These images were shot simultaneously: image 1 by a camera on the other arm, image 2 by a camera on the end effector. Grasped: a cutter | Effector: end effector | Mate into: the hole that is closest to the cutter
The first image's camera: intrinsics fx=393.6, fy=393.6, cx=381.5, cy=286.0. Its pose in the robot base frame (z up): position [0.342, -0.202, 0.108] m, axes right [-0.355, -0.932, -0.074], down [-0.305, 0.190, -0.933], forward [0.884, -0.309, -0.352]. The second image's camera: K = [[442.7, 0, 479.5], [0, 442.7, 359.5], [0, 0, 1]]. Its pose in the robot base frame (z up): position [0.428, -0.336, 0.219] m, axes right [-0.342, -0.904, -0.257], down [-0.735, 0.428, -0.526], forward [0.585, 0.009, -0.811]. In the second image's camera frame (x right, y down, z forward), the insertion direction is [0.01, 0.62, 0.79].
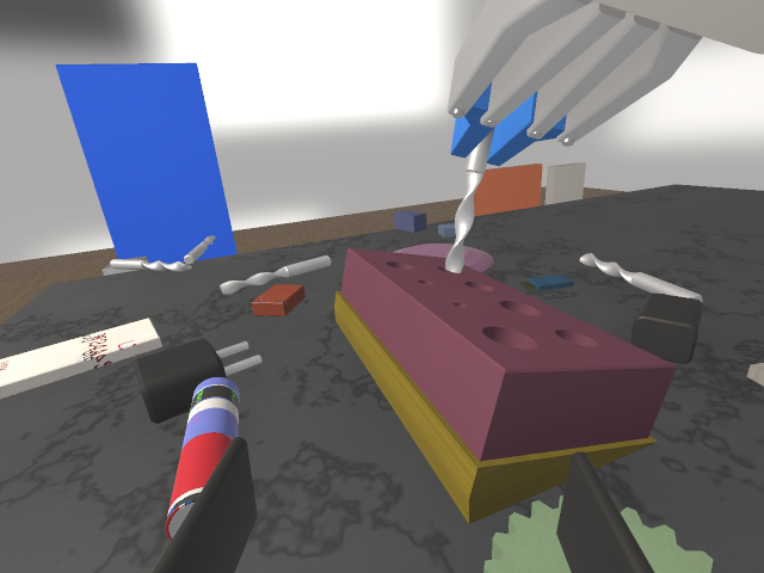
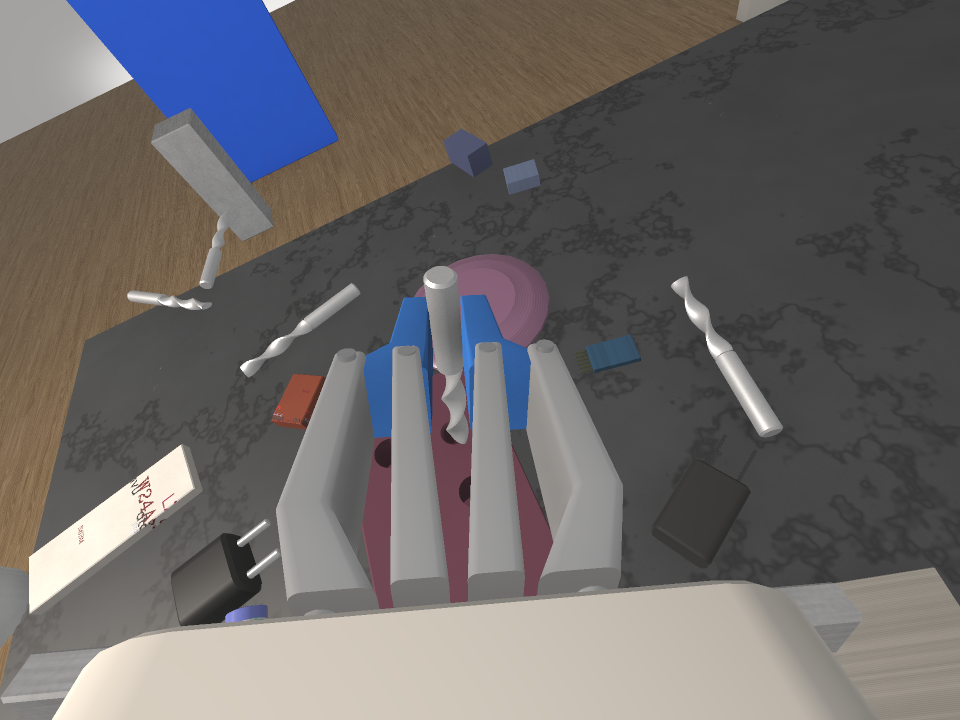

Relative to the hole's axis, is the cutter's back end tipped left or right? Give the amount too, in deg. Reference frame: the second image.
0°
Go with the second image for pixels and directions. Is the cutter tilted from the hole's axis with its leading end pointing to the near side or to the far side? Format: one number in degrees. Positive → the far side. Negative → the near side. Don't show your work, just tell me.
0
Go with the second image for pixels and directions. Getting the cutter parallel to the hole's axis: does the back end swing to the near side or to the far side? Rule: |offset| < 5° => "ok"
ok
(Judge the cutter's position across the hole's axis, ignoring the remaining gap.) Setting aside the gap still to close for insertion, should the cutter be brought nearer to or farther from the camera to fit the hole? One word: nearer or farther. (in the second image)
farther
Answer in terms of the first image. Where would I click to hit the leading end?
(452, 271)
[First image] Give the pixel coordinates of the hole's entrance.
(448, 269)
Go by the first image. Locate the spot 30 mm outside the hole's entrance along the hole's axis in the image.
(460, 217)
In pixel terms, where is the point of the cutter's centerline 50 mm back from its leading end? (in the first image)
(472, 180)
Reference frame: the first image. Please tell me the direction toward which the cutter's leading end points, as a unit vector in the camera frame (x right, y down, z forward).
[-0.17, 0.95, 0.25]
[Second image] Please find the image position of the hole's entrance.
(454, 432)
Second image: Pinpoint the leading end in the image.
(458, 436)
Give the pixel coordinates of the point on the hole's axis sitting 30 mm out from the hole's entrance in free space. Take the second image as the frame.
(449, 397)
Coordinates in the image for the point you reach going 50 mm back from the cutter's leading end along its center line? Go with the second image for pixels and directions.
(451, 372)
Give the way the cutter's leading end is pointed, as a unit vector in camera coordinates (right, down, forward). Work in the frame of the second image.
[0.02, 0.62, 0.78]
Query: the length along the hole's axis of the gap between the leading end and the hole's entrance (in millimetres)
0 mm
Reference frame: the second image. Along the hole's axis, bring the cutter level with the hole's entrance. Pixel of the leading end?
(458, 436)
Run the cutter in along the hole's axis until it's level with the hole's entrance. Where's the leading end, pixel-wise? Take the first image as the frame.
(452, 271)
